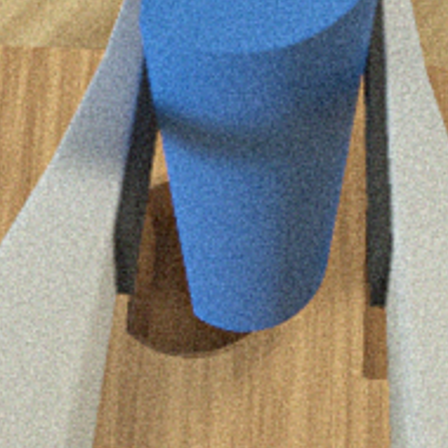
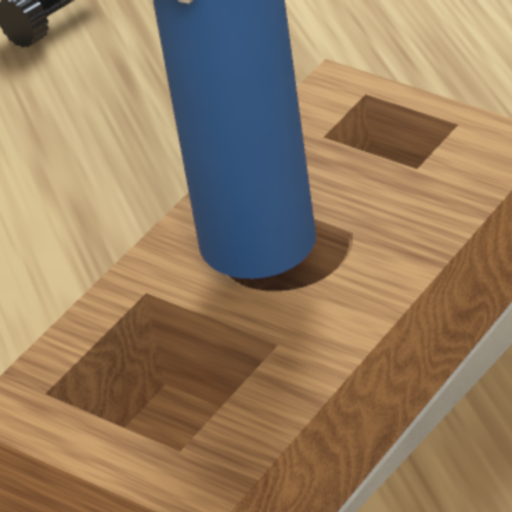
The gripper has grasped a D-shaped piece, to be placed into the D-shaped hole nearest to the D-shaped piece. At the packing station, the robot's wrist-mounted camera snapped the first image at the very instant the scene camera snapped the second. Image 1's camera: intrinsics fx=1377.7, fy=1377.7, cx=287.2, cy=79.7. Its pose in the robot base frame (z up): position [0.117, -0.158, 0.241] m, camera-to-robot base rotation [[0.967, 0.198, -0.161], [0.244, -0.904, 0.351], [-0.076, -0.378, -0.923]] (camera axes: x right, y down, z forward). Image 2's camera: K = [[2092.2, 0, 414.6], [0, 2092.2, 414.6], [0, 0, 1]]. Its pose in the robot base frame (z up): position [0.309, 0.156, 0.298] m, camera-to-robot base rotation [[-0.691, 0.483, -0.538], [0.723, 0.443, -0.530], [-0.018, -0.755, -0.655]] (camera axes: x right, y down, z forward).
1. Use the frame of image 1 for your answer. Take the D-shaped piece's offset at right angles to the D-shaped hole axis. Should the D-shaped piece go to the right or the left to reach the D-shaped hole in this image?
The left
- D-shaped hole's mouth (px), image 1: (194, 260)
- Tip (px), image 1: (246, 249)
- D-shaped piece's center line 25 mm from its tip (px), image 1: (244, 199)
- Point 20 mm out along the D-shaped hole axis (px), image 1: (188, 224)
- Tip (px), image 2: (257, 238)
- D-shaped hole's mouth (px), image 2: (282, 243)
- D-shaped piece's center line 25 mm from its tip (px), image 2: (242, 142)
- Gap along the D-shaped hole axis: 7.5 mm
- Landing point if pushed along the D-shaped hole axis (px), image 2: (261, 266)
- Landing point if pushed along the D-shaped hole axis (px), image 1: (246, 262)
